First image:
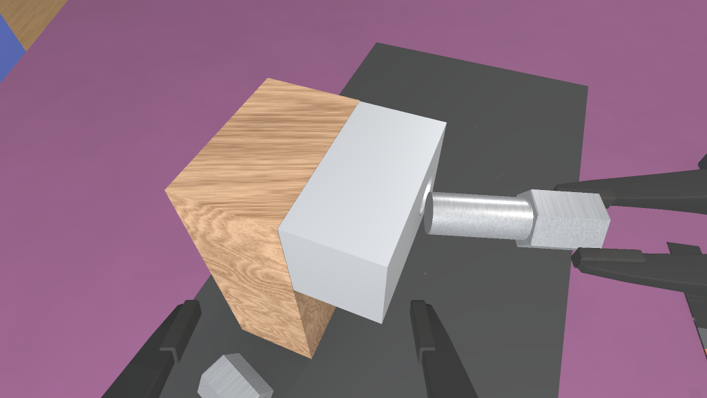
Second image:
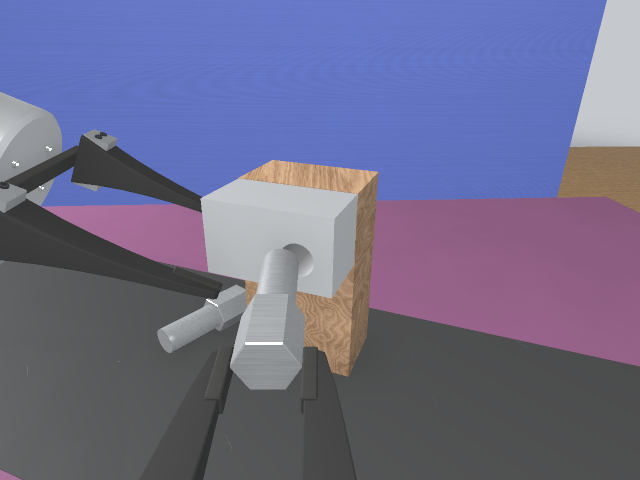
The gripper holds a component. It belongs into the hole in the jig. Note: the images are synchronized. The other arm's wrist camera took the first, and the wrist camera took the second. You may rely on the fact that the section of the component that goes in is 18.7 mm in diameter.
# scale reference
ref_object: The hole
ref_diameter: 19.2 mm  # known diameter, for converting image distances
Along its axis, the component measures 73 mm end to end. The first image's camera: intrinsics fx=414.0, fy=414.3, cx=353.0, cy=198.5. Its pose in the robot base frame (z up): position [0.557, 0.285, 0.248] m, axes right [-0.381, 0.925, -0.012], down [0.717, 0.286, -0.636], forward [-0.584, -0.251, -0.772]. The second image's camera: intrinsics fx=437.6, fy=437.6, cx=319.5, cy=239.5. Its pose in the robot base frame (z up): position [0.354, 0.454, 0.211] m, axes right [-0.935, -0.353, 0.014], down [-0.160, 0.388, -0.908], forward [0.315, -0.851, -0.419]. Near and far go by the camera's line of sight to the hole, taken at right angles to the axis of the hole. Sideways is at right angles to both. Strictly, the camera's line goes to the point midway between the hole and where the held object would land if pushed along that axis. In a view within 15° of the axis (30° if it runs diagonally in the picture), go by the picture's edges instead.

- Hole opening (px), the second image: [296, 260]
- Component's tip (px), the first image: [428, 212]
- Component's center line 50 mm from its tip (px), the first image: [540, 219]
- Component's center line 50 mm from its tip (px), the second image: [271, 327]
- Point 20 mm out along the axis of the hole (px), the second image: [280, 278]
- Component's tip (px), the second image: [281, 264]
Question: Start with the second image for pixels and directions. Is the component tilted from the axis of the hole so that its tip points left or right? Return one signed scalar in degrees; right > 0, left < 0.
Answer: -19
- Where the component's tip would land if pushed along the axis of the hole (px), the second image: [283, 261]
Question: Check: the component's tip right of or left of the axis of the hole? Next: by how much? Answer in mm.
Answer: Left, 4 mm
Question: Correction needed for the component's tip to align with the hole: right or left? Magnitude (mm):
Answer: Right, 4 mm
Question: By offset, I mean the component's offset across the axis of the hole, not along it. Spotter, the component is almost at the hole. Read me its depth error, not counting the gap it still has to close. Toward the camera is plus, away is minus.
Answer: -6 mm
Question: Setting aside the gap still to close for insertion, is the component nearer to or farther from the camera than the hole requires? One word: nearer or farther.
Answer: farther
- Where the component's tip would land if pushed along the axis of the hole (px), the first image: [420, 210]
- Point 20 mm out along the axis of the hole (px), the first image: [470, 208]
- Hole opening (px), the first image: [426, 195]
